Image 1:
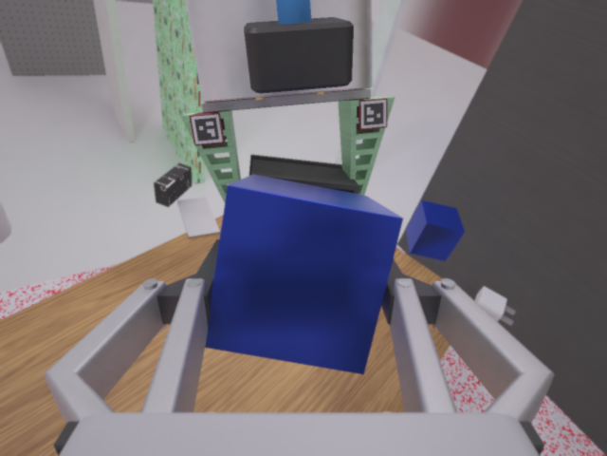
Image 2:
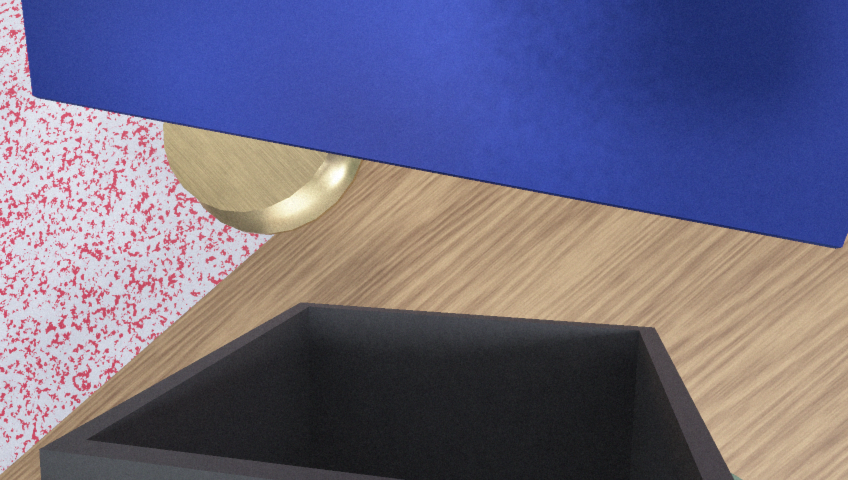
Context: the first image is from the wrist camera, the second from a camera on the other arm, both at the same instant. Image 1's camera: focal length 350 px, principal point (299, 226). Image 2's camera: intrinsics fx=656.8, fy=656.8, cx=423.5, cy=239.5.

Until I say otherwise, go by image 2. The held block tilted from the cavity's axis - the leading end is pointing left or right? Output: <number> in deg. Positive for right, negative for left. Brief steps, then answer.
Leading end at (470, 101)
10 mm back along its center line: (483, 5)
If it were straight, that would be at (473, 7)
The difference has a component of 9.3 px right
At about 9.39 px/mm, that's 9.3 / 9.39 = 1.0 mm
Its rear end leans asin(1.0 / 10) = 6° that way, so its leading end points left
=> -6

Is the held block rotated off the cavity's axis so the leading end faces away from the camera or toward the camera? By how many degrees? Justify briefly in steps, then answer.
If it were straight, the held block would be seen about 94° from end-on
It's seen about 80° from end-on
Its rear end leans 94 - 80 = 14° toward the camera, so its leading end points away from the camera
=> away, 14°

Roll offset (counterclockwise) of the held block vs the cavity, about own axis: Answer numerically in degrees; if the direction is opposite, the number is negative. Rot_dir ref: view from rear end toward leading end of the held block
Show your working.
Across its leading end, its midline runs from (232, 62) to (755, 147)
Matched to the cavity, that would run from (224, 64) to (751, 143)
So it's rolled about 3° clockwise
=> -3

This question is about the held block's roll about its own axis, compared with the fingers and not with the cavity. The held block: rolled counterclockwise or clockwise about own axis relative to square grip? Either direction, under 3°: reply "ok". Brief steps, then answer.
Across its leading end, its midline runs from (232, 62) to (755, 147)
Square in the fingers, that would run from (210, 68) to (741, 135)
So it's rolled about 11° clockwise
=> clockwise

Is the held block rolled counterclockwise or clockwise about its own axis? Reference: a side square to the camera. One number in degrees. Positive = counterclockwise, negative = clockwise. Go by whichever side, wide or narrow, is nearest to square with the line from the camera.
-11

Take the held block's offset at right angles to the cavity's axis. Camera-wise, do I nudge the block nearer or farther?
farther

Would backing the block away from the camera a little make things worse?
No
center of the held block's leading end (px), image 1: (299, 240)
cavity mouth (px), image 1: (299, 230)
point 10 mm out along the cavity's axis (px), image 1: (301, 237)
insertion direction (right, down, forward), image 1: [-0.11, -0.43, 0.89]
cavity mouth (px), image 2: (433, 371)
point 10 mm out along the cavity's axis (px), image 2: (435, 299)
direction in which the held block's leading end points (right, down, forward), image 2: [-0.11, 0.92, 0.38]
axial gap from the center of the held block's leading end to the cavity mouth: 35.1 mm
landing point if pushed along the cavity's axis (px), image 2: (461, 405)
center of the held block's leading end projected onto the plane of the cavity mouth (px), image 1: (293, 213)

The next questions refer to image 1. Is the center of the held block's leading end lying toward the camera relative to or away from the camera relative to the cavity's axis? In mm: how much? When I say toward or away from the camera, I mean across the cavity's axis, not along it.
toward, 12.2 mm

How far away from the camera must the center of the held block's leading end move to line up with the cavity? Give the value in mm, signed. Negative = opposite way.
12.2

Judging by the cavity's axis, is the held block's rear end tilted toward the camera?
yes

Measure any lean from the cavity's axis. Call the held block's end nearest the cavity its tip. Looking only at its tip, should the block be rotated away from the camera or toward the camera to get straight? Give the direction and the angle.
Toward the camera, 15°
